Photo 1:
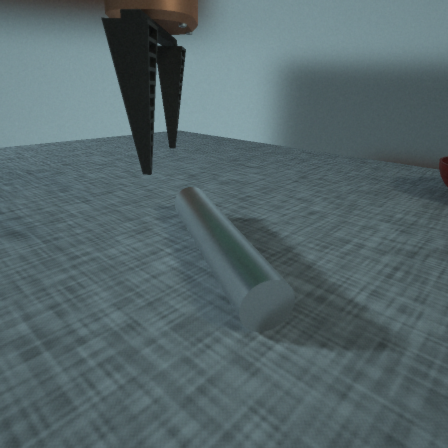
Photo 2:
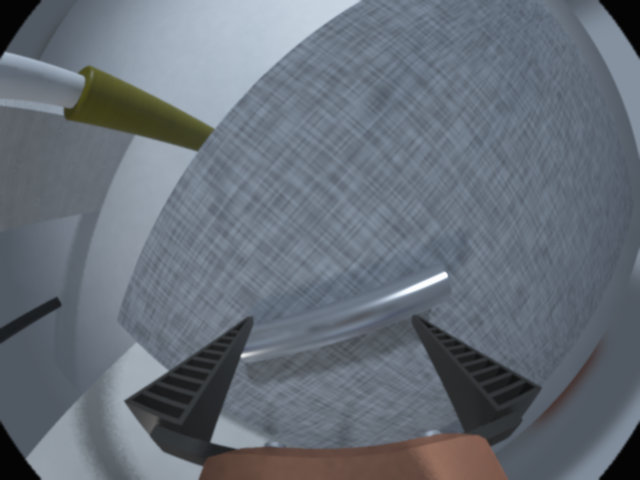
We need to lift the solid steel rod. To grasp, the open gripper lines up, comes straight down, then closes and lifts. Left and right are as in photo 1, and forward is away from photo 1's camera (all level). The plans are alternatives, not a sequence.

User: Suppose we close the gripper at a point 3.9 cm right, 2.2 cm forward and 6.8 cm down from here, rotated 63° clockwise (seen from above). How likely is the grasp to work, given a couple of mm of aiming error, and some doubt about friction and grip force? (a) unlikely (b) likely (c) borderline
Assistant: c

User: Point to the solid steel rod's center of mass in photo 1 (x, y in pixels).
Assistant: (217, 238)

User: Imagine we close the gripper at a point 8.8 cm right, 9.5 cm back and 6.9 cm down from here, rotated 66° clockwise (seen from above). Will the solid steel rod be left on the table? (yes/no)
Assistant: yes

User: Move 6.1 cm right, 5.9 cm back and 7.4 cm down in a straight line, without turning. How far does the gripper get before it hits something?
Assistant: About 8.2 cm
